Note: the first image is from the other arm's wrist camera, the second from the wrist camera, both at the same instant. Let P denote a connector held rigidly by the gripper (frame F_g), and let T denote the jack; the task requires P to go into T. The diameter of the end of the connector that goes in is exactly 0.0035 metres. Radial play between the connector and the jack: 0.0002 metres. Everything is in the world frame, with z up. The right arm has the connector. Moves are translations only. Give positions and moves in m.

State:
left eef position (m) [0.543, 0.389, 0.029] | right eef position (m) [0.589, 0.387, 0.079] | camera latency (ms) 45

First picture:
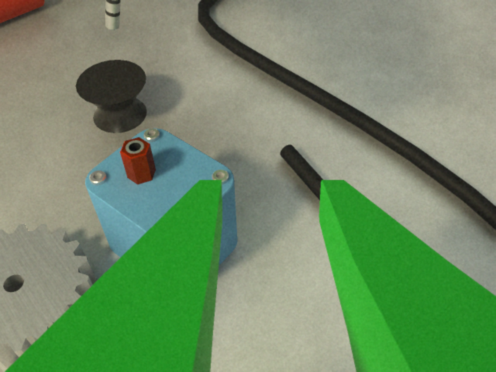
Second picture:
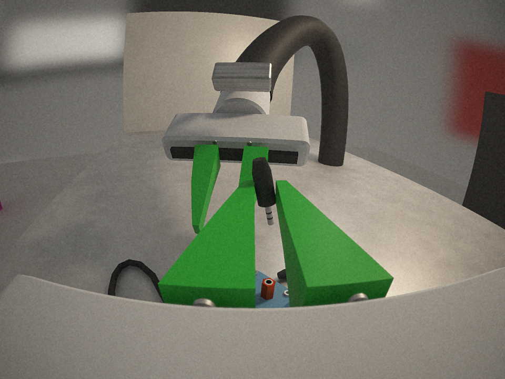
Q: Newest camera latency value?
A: 45 ms
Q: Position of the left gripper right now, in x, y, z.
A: [0.543, 0.389, 0.029]
